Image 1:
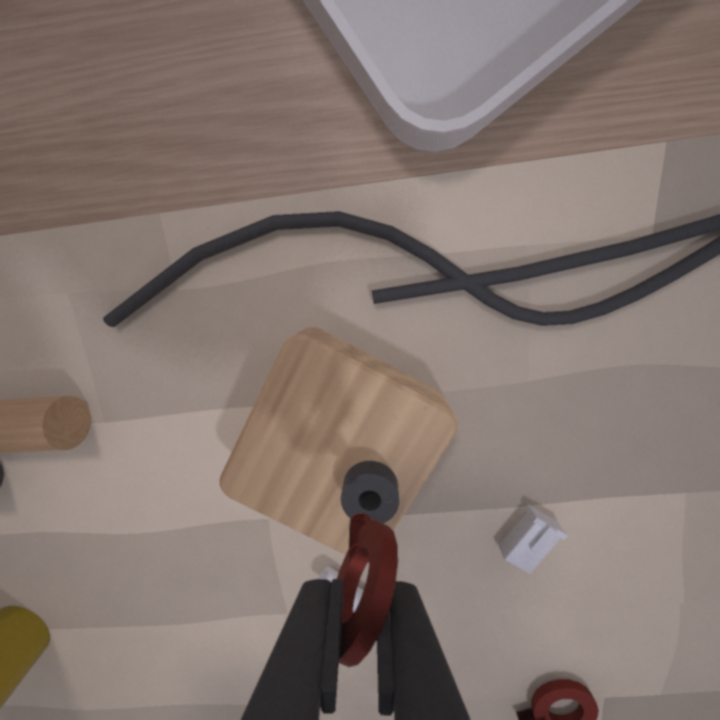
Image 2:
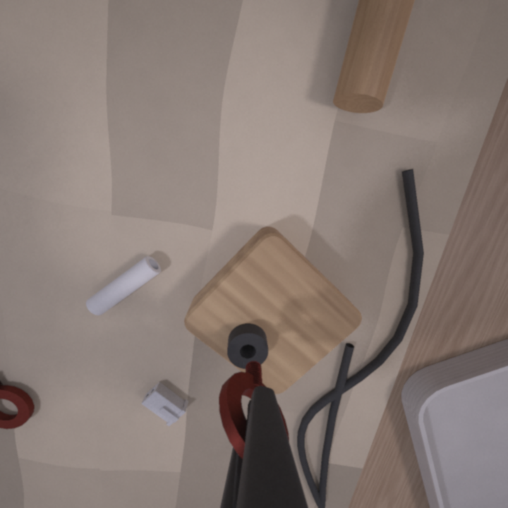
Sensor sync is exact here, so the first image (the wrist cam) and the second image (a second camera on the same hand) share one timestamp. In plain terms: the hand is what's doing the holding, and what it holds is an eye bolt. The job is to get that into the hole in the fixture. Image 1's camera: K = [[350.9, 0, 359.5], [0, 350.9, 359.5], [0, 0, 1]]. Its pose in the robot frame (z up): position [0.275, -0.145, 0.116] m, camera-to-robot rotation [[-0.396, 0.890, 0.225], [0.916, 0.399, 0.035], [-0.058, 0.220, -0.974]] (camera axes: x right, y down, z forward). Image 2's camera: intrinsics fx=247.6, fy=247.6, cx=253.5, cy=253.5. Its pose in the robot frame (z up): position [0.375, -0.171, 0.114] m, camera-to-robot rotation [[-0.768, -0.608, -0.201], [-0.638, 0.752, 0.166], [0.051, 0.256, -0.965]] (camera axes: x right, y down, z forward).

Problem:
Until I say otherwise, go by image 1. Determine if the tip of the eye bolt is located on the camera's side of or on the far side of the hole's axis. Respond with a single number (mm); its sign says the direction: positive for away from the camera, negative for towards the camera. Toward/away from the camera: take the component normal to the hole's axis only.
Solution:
-1.2

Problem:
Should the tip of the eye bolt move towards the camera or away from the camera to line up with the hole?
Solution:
Away

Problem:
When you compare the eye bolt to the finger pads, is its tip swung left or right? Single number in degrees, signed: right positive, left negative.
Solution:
-1

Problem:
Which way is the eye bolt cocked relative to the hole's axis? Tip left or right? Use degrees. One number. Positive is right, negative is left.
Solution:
-3

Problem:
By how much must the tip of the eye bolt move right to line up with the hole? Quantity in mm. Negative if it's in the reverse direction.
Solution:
2.0

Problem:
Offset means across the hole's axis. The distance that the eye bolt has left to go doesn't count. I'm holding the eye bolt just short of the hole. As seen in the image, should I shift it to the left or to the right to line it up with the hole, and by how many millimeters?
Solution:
To the right, 2.0 mm

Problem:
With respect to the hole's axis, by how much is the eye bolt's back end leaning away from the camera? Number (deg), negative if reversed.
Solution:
1
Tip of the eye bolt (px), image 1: (360, 522)
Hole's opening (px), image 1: (369, 500)
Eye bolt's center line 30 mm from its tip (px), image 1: (361, 640)
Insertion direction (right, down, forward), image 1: [0.06, -0.22, 0.97]
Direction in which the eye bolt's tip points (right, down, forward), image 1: [0.00, -0.24, 0.97]
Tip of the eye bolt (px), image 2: (253, 367)
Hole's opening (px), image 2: (247, 351)
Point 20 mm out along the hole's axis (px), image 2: (249, 390)
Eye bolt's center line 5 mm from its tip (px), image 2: (253, 377)
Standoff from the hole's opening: 11.0 mm
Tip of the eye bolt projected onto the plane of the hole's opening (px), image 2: (252, 348)
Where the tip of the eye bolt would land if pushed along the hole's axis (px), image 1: (363, 496)

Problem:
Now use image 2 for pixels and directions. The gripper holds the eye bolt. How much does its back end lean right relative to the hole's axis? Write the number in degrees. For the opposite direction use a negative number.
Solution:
-2

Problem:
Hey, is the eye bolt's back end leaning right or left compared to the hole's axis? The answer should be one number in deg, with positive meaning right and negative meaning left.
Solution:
-2

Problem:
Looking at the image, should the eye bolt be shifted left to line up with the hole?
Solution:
Yes
